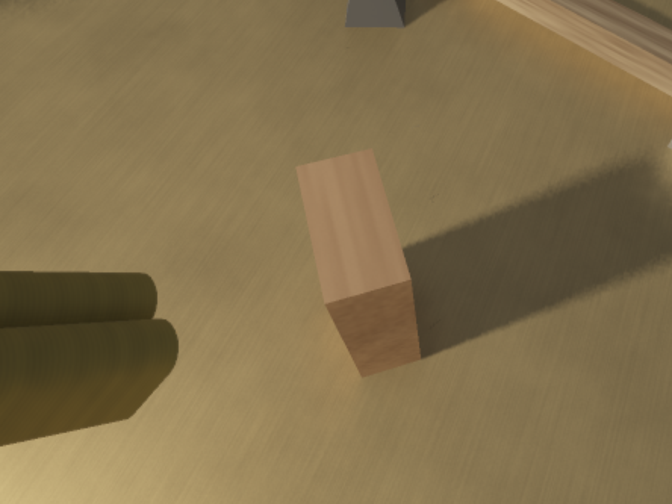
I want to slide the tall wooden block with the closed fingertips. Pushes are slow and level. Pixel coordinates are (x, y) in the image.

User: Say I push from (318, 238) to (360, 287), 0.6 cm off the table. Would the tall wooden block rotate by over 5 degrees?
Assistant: No
